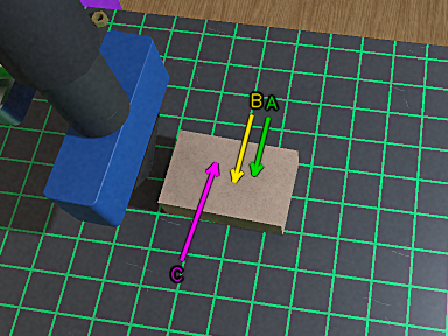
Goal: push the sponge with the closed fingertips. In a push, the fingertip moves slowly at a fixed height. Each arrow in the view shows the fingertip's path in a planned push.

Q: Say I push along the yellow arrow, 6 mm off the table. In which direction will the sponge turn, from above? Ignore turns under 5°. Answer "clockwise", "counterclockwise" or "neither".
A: neither
